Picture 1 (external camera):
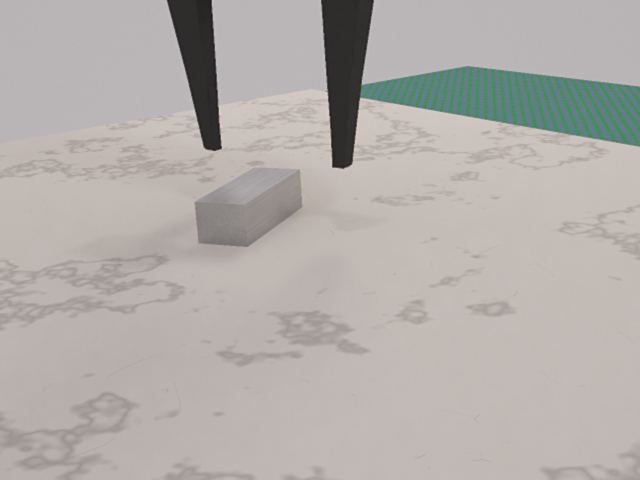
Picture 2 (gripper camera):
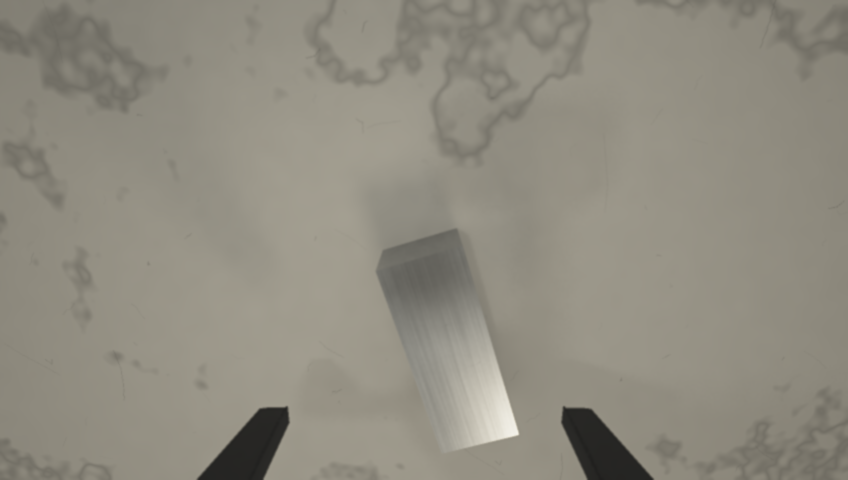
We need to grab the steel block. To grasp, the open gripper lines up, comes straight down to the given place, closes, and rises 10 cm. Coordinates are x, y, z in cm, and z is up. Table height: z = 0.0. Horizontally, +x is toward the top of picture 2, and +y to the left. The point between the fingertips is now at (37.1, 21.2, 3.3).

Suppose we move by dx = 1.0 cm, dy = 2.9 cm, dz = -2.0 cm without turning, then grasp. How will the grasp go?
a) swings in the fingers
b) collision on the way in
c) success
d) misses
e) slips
b

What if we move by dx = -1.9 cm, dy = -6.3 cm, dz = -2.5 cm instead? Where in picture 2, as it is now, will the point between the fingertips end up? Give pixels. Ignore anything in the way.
(601, 411)

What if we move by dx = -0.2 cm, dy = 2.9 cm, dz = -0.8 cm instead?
(329, 403)

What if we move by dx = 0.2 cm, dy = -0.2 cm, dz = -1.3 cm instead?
(431, 380)

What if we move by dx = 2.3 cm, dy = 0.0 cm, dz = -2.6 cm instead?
(425, 300)

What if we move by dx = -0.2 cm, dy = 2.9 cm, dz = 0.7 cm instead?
(317, 437)

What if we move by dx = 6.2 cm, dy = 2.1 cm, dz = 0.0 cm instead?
(340, 198)
